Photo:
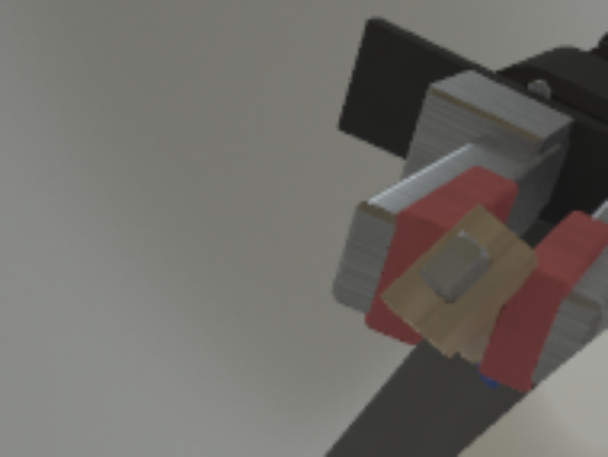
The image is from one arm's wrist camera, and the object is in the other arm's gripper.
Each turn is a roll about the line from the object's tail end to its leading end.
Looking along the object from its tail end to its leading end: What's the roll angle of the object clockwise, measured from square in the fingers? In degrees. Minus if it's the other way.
-18
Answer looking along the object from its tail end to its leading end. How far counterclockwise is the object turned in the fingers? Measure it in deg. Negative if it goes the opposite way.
+18
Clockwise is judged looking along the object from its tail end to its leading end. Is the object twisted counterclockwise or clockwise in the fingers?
Counterclockwise
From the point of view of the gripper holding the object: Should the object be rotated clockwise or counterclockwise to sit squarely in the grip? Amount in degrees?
Clockwise, 18°
